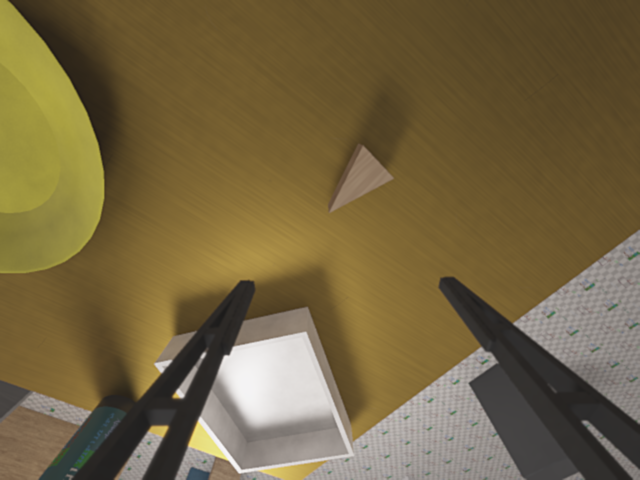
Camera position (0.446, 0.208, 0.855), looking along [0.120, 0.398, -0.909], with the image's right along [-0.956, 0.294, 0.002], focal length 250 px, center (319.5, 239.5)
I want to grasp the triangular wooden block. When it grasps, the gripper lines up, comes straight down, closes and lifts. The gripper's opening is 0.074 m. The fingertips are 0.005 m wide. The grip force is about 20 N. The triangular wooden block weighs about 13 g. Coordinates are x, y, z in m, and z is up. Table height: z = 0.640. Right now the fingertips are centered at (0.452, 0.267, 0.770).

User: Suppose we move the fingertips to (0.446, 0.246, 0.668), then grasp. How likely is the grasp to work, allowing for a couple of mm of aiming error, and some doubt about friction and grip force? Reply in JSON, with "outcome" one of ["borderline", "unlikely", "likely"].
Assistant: {"outcome": "unlikely"}

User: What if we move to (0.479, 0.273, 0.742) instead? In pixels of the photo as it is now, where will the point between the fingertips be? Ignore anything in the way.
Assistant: (294, 274)

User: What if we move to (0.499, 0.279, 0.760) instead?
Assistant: (257, 314)

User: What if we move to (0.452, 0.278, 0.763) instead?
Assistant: (351, 294)

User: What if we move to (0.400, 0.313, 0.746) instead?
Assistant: (457, 303)
